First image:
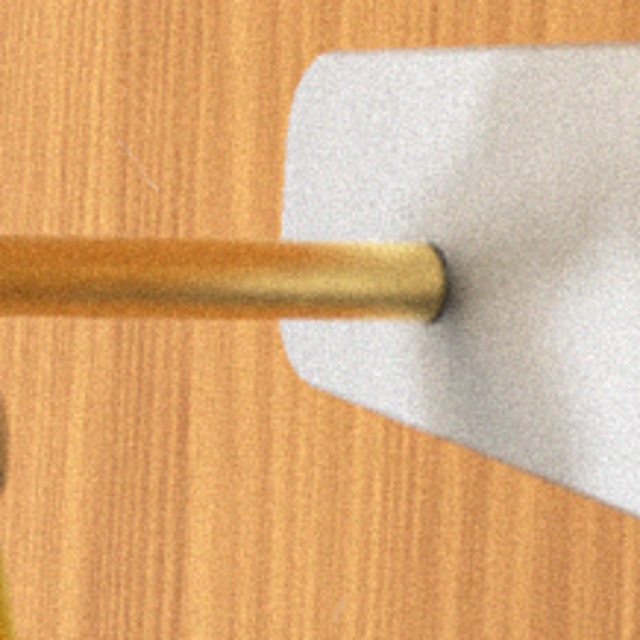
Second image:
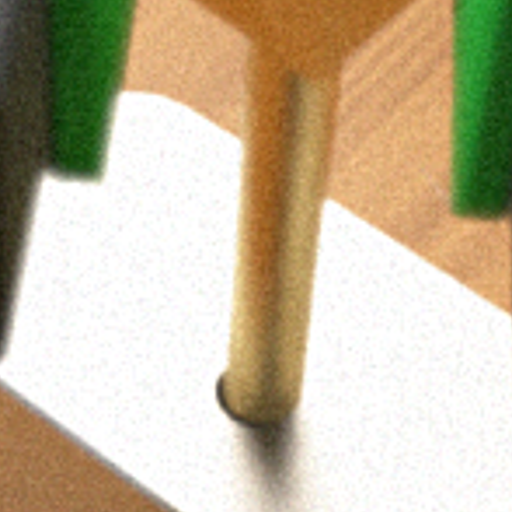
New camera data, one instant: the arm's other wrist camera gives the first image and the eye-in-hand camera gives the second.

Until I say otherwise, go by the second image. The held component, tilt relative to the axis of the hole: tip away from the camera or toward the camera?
Away
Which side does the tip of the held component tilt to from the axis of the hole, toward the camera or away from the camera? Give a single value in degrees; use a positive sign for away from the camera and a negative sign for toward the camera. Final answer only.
3
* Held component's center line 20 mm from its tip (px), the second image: [281, 190]
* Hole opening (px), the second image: [255, 391]
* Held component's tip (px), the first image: [429, 282]
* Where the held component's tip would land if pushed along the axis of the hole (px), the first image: [433, 282]
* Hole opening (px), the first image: [429, 284]
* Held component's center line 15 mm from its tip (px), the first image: [202, 278]
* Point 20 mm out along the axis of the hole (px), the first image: [124, 264]
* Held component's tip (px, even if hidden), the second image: [263, 391]
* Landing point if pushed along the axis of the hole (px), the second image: [263, 393]
